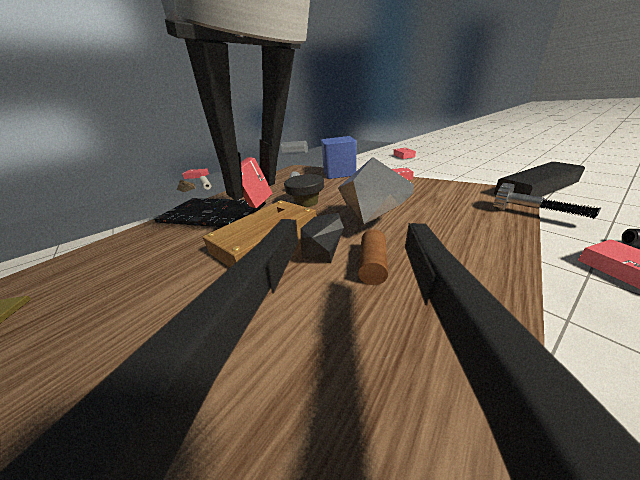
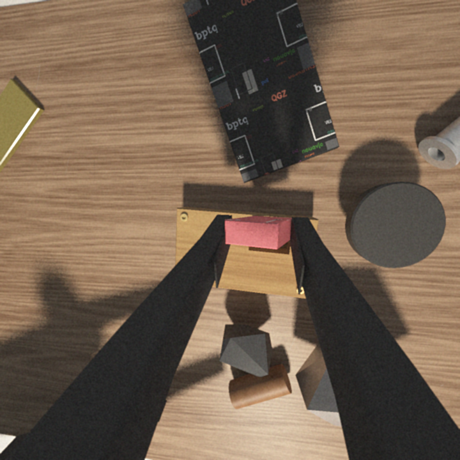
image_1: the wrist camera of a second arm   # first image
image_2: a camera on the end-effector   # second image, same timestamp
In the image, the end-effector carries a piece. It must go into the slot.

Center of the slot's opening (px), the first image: (270, 213)
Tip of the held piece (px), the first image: (261, 200)
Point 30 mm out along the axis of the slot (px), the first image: (263, 181)
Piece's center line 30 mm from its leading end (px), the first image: (245, 172)
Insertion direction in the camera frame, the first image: [0.09, 0.84, 0.53]
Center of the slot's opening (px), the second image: (269, 242)
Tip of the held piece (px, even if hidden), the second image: (273, 226)
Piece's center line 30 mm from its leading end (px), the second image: (255, 231)
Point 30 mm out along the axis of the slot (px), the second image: (270, 254)
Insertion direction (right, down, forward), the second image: [0.14, -0.15, 0.98]
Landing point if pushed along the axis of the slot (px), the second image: (272, 224)
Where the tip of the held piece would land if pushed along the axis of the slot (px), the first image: (263, 210)
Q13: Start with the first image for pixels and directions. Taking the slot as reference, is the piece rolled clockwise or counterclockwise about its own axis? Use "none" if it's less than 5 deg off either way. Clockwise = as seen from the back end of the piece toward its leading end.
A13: none
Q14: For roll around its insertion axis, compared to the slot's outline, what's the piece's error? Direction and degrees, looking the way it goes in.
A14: Counterclockwise 3°
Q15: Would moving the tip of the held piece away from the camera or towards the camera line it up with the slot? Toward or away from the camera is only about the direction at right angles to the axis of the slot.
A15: Towards
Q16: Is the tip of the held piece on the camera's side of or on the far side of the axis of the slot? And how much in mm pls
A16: Far side, 10.0 mm
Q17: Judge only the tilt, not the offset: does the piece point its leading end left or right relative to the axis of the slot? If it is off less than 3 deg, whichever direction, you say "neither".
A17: Right
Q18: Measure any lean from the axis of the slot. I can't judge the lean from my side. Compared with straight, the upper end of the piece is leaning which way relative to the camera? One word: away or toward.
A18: toward
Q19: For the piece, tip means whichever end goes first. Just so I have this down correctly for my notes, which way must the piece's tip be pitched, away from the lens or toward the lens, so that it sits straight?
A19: Toward
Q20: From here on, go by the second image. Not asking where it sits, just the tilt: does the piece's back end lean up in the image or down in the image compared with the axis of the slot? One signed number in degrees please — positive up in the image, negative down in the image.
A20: 1
